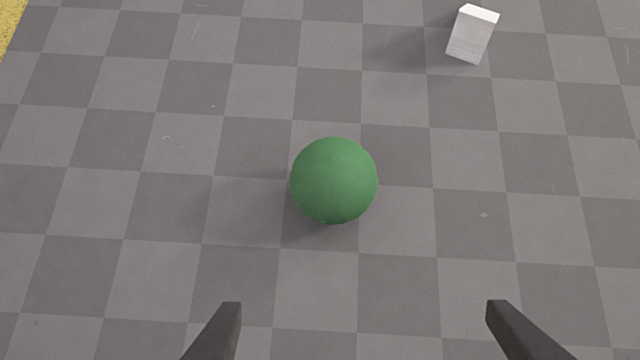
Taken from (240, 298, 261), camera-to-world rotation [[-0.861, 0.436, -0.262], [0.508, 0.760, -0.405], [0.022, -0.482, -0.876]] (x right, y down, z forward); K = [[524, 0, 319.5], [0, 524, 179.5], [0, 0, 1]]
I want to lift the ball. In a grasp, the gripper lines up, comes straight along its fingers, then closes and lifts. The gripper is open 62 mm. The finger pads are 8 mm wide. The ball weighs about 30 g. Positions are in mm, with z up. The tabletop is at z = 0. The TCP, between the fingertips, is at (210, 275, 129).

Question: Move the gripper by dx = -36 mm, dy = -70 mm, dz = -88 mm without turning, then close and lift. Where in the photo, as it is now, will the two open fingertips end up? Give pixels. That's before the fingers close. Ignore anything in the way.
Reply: (263, 195) and (395, 195)

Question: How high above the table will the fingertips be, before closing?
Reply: 41 mm

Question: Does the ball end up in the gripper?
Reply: No.

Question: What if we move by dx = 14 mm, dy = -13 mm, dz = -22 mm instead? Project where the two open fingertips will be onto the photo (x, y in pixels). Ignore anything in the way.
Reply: (186, 316) and (397, 314)

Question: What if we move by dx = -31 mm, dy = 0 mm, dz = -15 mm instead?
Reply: (342, 272) and (552, 270)

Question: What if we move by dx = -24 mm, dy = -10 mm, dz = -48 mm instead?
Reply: (305, 289) and (480, 287)

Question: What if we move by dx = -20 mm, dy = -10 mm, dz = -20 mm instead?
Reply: (293, 269) and (495, 268)

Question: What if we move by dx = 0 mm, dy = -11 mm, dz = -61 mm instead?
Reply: (245, 329) and (416, 327)

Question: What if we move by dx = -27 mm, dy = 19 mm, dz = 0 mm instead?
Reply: (371, 323) and (615, 320)

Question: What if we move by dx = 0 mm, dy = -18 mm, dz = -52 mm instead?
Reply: (233, 307) and (409, 305)

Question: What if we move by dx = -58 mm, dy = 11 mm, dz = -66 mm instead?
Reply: (409, 305) and (569, 303)
